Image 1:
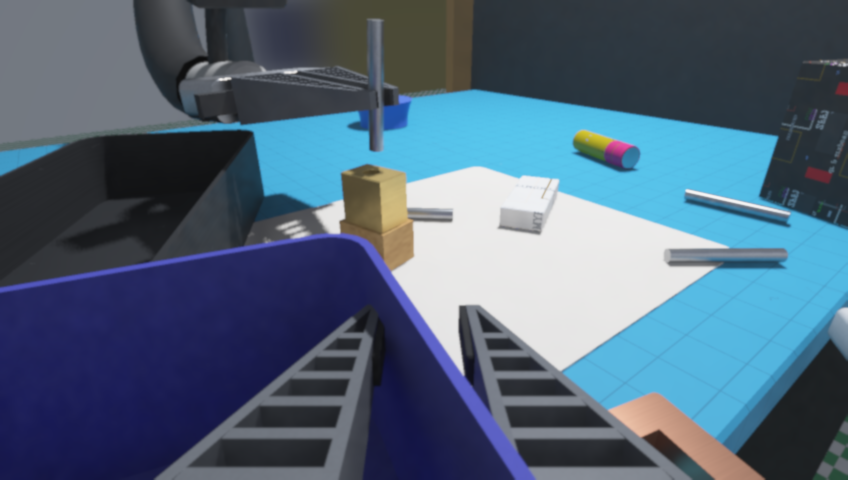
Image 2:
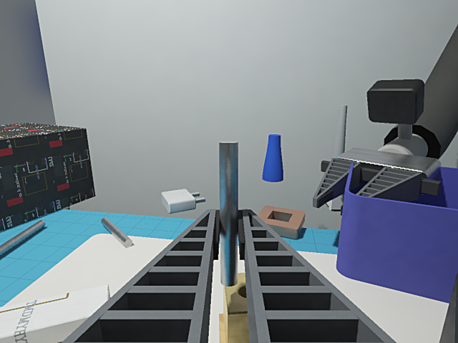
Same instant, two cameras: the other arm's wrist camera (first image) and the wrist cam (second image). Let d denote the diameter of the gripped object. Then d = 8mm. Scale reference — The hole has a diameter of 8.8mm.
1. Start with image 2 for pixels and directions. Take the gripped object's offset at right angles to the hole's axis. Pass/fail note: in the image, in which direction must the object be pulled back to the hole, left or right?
Right
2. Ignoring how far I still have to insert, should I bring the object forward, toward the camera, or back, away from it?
I should bring it back.
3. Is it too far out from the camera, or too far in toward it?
Too far in toward the camera, 5.3 mm.
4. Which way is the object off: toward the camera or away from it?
Toward the camera, 5.3 mm.
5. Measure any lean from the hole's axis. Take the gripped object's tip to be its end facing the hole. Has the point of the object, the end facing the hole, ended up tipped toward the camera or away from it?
Toward the camera
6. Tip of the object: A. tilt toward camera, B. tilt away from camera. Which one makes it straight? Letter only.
B
